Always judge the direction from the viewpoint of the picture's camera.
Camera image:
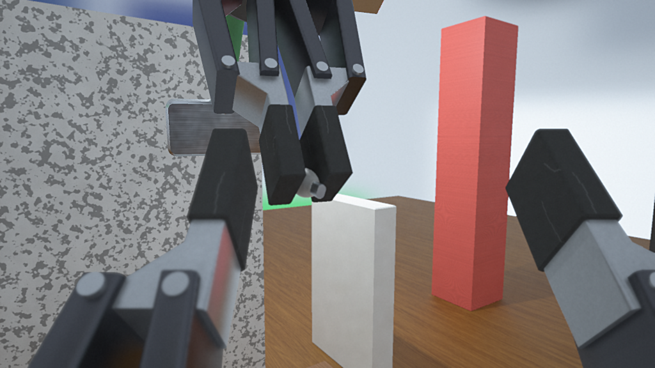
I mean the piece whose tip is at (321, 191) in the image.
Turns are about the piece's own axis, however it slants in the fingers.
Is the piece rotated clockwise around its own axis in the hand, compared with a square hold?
Yes
